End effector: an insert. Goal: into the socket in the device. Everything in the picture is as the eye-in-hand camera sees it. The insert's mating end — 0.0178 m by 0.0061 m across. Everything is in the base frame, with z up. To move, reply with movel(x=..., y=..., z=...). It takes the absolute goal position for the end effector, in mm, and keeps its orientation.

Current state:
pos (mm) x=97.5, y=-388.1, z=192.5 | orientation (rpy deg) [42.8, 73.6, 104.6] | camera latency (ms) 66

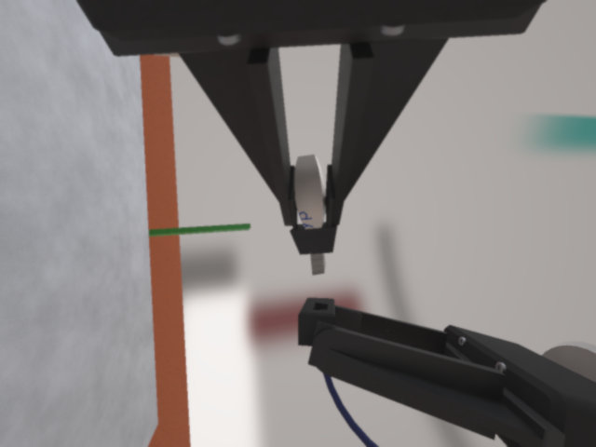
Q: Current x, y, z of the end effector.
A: x=97.5, y=-388.1, z=192.5

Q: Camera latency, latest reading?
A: 66 ms

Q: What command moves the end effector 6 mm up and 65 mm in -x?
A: movel(x=32.5, y=-388.1, z=198.5)
